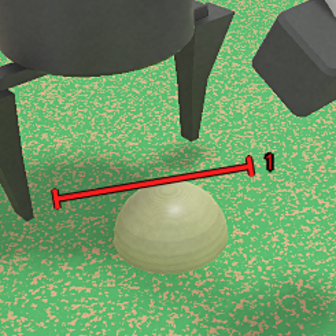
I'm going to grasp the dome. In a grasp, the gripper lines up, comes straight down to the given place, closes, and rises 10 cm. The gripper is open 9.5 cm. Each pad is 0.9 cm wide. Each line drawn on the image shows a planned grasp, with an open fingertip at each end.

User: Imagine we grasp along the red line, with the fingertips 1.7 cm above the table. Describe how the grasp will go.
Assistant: It slips out as the fingers close.
